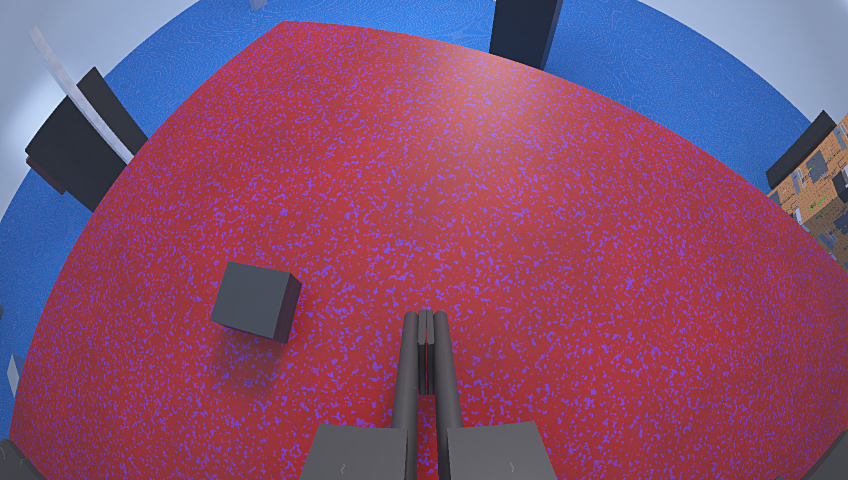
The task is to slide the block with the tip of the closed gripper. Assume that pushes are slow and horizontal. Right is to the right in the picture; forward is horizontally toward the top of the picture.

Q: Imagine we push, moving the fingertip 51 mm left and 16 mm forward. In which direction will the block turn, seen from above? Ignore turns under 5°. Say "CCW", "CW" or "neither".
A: CCW

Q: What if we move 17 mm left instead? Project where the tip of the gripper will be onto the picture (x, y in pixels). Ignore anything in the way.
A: (373, 333)
